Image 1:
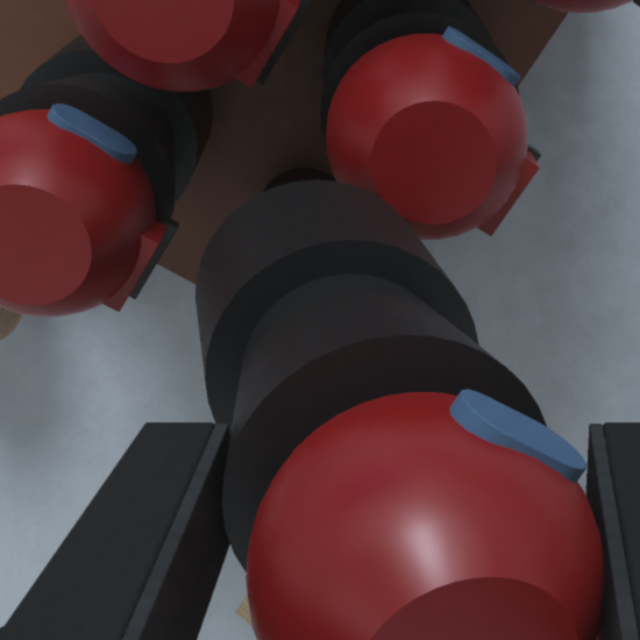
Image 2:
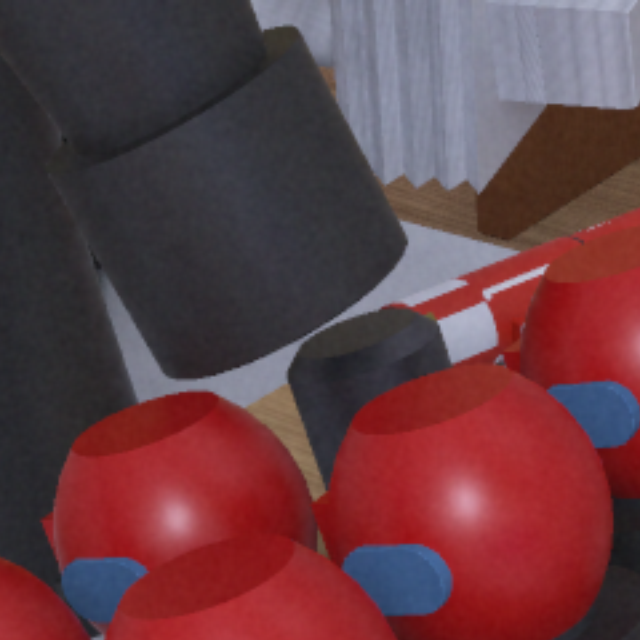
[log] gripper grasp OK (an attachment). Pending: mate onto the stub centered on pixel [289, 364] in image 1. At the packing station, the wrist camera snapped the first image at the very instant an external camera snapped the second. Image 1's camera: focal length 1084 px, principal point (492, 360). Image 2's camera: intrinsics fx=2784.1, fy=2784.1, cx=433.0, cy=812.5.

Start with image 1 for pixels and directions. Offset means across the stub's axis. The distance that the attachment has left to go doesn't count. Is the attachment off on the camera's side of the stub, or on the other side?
the camera's side

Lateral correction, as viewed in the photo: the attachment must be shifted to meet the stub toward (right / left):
Left

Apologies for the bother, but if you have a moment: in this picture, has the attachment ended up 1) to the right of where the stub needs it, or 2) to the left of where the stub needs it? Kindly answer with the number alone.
1

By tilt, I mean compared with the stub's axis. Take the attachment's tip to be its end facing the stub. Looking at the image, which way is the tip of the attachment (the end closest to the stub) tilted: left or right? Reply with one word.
left

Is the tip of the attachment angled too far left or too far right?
Too far left

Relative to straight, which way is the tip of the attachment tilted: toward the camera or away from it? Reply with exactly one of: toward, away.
away
